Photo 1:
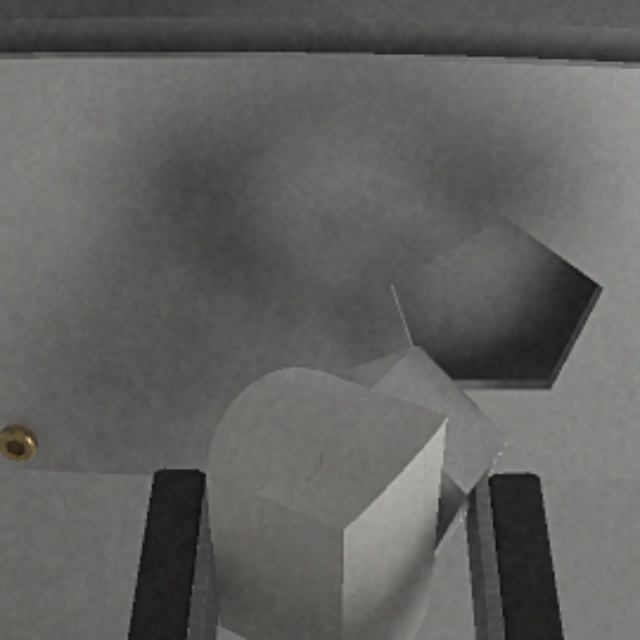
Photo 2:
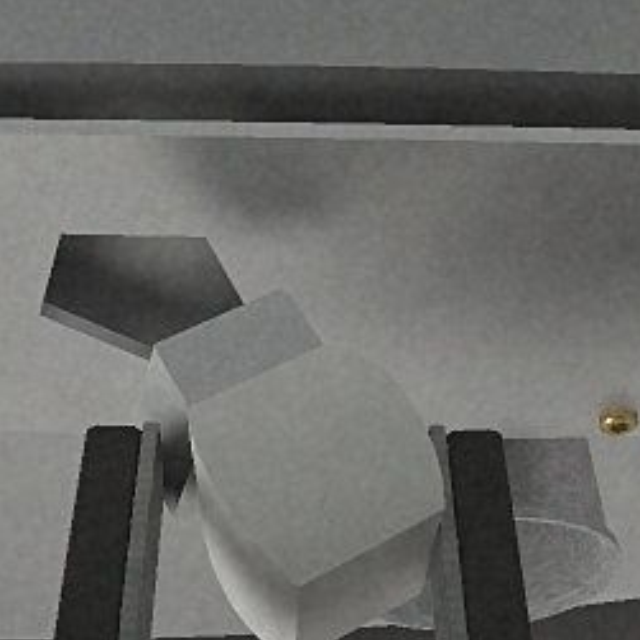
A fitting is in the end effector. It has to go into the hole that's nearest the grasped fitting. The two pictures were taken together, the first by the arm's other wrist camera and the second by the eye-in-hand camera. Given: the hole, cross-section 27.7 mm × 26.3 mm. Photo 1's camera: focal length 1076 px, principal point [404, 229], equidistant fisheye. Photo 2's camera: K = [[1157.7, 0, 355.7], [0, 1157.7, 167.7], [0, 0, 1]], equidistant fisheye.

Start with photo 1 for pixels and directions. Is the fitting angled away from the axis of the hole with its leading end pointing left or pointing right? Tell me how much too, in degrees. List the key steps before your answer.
Leading end at [414, 431]
30 mm back along its center line: [277, 580]
If it were straight, that would be at [428, 616]
The difference has a component of 145.7 px left
At about 9.9 px/mm, that's 145.7 / 9.9 = 14.7 mm
Its back end leans asin(14.7 / 30) = 29° that way, so its leading end points right
=> 29° right
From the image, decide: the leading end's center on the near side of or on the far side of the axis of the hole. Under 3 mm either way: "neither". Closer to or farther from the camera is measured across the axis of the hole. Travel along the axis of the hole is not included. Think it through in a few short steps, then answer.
Photo 1: leading end at [414, 431], hole at [495, 316]
Photo 2: leading end at [221, 367], hole at [141, 296]
Let g be the gap along the axis, d the offset away from photo 1's camera, and s the offset to the right in photo 1
s ≈ -12.0 mm
In photo 1 it looks 11.7 mm out along the axis: 0.55 g + 0.84 d + 0.07 s = 11.7
In photo 2 it looks 6.8 mm out along the axis: 0.8 g - 0.56 d + 0.2 s = 6.8
Solving: g = 15.1 mm, d = 5.1 mm
=> far side
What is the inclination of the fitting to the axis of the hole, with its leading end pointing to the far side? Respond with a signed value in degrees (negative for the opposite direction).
7
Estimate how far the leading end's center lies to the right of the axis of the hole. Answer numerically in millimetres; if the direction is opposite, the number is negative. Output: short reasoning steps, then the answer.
Leading end at [414, 431], hole at [495, 316]
Gap along the axis ≈ 15.0 mm
Pushed straight in, it lands at [409, 361]
Its miss has a component of 91.8 px left
Scale that way ≈ 7.62 px/mm
Offset = 91.8 / 7.62 = 12.0 mm
=> -12.0
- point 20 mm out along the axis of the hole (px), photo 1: [514, 409]
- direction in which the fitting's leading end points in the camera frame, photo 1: [0.47, -0.37, 0.80]
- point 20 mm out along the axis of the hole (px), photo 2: [126, 435]
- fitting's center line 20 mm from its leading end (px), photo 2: [312, 510]
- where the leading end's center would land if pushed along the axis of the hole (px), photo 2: [227, 262]
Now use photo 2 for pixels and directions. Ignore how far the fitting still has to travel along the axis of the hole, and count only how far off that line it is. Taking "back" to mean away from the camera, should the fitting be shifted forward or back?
back
